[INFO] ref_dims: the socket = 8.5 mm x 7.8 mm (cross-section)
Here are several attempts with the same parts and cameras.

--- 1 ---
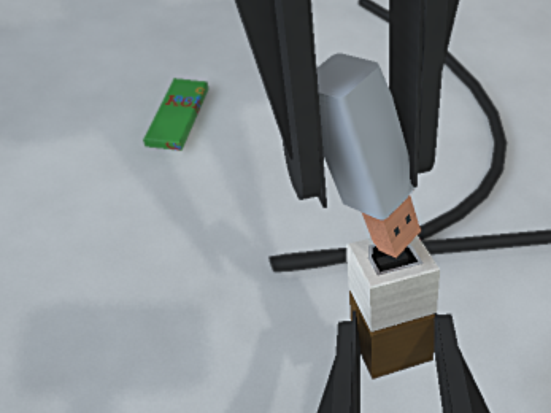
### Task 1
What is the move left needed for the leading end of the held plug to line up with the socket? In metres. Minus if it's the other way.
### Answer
+0.0005
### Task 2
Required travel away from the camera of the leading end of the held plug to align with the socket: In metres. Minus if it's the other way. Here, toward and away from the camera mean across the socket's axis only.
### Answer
+0.0014
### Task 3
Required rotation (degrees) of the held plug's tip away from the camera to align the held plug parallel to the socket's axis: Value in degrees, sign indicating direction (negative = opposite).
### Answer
-5.9
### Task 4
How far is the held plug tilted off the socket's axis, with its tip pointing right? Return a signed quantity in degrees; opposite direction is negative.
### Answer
+13.9
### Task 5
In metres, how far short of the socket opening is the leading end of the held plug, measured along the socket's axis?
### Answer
0.0056 m

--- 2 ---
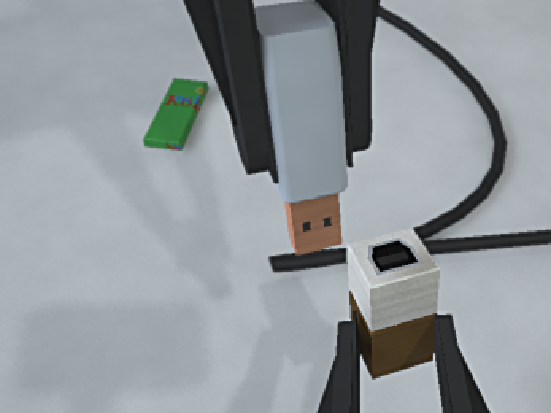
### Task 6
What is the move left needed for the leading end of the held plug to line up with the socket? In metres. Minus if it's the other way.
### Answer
-0.0146
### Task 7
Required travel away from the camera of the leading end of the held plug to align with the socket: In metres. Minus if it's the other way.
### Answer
+0.0138
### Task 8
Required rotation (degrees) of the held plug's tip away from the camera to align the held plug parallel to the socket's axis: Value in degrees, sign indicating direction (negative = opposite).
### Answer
+0.4
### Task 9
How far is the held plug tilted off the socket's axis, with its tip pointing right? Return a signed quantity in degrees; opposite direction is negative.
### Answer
+0.4
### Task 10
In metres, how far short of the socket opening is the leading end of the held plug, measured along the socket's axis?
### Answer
0.0171 m

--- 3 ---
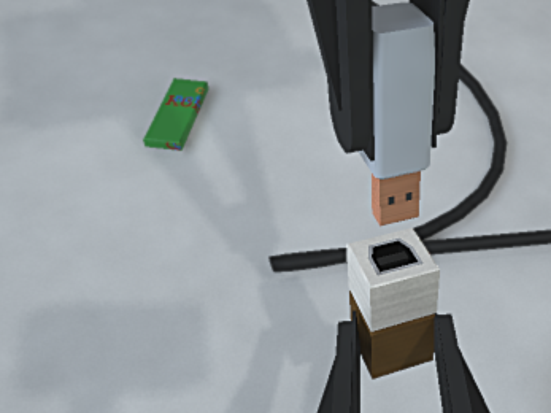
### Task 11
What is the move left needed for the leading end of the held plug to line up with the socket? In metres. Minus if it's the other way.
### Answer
0.0000
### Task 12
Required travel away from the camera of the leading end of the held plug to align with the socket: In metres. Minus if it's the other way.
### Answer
0.0000
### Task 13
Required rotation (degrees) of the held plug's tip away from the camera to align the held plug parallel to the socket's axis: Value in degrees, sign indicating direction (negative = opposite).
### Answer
0.0
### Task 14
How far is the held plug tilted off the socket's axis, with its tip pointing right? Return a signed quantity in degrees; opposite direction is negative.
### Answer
0.0
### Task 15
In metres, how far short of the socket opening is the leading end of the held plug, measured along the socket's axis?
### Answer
0.0114 m

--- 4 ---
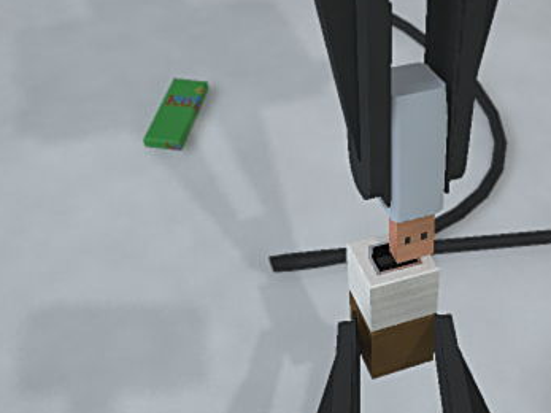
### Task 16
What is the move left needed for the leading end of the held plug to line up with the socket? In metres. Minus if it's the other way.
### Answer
+0.0034
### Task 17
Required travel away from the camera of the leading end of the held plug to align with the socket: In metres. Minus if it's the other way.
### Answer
-0.0020
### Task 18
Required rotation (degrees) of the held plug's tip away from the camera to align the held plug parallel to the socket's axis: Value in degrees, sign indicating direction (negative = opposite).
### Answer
-0.1
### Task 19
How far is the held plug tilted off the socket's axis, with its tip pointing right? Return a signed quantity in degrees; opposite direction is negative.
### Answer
+1.2
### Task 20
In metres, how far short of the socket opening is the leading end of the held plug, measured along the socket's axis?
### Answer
0.0002 m

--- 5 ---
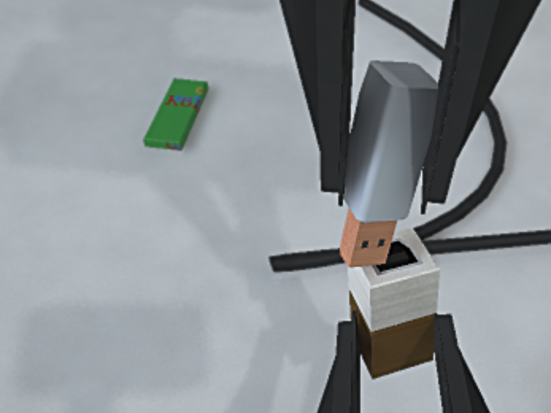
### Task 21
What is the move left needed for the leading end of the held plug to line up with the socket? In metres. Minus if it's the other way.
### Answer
-0.0066
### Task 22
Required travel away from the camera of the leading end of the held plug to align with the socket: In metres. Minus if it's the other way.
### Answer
+0.0031
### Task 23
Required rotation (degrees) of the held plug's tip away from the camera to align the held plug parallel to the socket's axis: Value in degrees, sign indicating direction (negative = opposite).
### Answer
+5.0
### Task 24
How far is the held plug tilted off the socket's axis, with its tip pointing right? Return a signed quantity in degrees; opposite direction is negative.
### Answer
-13.1
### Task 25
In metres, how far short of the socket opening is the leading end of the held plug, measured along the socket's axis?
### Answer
0.0029 m

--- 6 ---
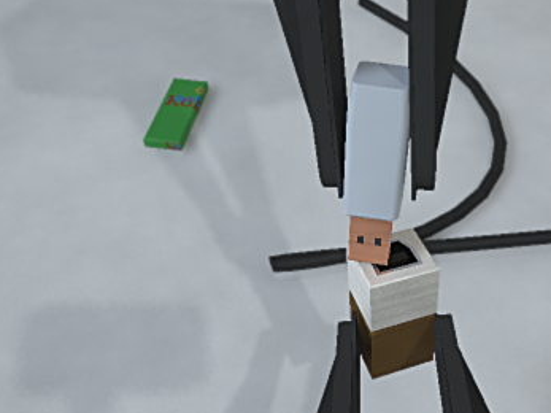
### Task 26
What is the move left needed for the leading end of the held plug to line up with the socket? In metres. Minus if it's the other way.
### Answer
-0.0046
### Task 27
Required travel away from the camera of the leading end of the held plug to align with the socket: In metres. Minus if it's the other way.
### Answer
-0.0002
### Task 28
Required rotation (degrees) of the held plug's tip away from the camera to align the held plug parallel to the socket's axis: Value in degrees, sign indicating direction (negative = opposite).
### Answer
+4.0
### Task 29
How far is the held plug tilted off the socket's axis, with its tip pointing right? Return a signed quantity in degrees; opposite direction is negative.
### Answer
-4.5
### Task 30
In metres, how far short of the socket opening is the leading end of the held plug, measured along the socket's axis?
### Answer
0.0006 m

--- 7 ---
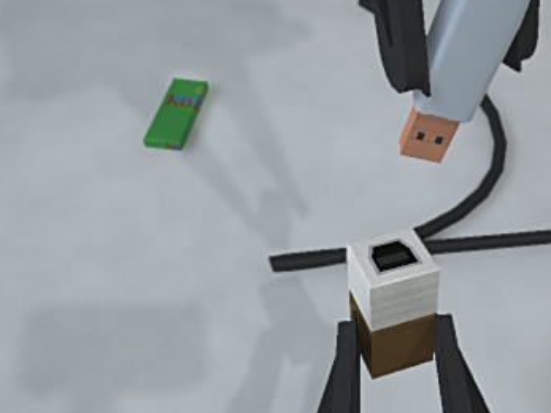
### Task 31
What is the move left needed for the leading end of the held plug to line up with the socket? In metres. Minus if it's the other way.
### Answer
+0.0048
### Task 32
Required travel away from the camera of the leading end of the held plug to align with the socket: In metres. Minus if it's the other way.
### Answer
-0.0068
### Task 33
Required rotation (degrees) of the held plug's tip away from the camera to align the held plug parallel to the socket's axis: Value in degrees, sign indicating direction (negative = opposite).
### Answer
-10.5
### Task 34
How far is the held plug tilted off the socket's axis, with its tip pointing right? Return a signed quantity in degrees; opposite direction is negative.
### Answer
-16.6
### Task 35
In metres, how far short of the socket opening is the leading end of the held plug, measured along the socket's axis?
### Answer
0.0221 m

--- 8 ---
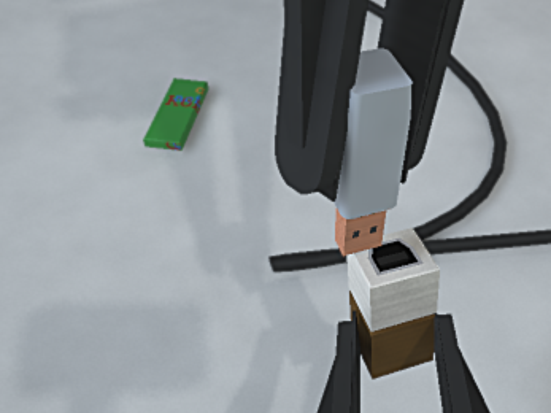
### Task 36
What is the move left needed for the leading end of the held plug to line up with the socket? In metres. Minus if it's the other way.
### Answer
-0.0074
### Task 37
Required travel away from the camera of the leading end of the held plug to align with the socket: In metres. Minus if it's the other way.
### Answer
+0.0028
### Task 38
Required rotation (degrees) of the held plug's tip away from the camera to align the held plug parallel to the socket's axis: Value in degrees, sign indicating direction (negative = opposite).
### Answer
-8.1
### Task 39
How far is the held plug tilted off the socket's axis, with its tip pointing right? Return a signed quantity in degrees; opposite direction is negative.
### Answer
-5.6
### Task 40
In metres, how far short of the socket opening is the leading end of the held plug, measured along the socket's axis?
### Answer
0.0071 m
